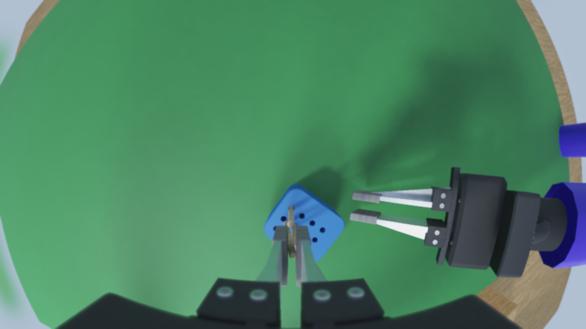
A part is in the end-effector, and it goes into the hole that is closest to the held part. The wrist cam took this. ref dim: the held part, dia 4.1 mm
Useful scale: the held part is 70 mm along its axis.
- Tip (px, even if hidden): [285, 222]
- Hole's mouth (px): [283, 218]
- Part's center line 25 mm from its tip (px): [287, 231]
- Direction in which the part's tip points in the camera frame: [-0.09, 0.01, 1.00]

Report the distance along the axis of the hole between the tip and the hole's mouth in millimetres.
Can't tell exactly when looking along the axis: probably 0 to 9 mm. A look from the side would settle it.
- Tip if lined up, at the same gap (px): [283, 219]
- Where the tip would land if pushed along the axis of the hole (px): [285, 222]

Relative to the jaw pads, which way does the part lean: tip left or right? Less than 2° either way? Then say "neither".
Left

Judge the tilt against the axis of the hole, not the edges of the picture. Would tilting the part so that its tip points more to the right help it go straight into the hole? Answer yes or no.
yes

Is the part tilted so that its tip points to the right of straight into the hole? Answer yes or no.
no

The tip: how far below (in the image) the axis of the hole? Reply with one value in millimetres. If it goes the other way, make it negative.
3.0

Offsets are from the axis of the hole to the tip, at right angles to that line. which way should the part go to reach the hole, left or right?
left
